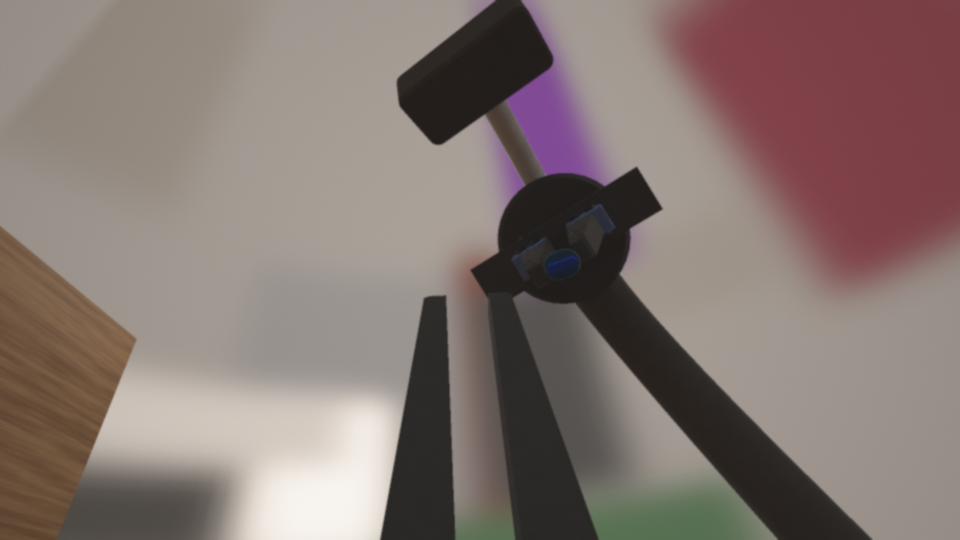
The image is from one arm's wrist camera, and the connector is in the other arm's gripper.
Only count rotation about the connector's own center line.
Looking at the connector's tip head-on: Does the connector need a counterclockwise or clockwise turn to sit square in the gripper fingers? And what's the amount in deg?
counterclockwise, 10 degrees

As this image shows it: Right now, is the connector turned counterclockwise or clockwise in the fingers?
clockwise

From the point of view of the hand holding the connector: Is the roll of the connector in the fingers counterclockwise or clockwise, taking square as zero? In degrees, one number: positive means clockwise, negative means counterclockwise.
-10
